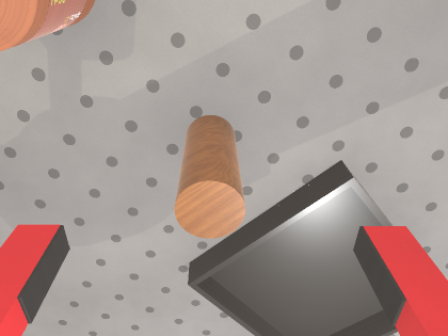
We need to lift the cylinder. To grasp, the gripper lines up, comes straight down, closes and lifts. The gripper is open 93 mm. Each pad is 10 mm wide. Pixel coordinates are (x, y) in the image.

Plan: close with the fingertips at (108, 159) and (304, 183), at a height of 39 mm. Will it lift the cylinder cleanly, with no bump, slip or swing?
Yes.
